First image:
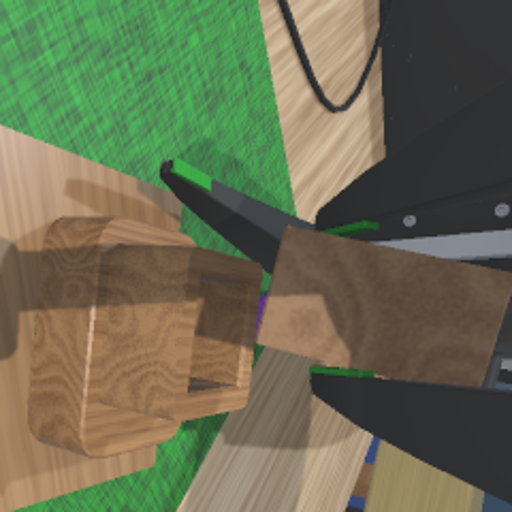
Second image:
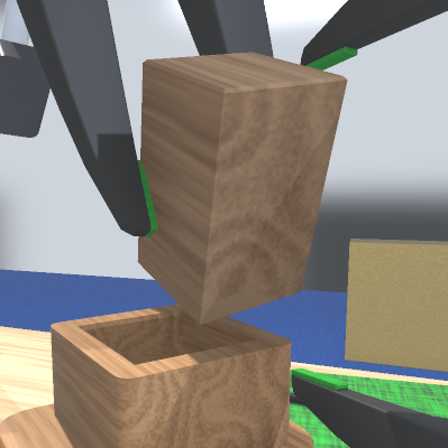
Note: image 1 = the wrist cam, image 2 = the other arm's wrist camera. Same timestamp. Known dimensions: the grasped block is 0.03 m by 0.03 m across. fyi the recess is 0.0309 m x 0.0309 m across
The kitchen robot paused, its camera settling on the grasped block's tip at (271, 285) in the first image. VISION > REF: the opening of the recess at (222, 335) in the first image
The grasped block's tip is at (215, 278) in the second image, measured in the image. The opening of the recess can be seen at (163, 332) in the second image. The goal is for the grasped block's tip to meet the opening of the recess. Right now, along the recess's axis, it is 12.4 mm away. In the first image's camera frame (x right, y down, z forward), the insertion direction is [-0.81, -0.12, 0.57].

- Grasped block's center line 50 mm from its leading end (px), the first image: (466, 332)
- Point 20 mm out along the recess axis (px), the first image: (289, 344)
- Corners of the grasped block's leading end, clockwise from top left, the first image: (284, 227), (285, 239), (260, 333), (254, 340)
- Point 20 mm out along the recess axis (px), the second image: (162, 253)
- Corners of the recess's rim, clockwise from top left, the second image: (82, 326), (182, 310), (252, 338), (137, 362)
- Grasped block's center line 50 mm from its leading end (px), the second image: (239, 80)
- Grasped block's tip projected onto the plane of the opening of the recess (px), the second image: (215, 324)
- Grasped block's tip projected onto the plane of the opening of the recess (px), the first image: (230, 282)
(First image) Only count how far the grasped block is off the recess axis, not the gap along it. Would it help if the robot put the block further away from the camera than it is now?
No
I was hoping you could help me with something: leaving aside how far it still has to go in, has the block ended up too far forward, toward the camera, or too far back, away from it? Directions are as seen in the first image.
back
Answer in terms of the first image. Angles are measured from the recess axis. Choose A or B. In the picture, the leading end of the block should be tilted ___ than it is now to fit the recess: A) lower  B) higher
A
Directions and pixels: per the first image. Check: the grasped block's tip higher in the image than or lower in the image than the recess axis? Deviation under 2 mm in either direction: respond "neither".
Higher
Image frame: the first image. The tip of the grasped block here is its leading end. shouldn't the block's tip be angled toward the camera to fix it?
no
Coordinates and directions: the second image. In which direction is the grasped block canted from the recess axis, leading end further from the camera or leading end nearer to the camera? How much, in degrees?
Further, 22°
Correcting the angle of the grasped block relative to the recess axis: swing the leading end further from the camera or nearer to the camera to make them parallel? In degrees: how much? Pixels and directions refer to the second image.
Nearer, 22°
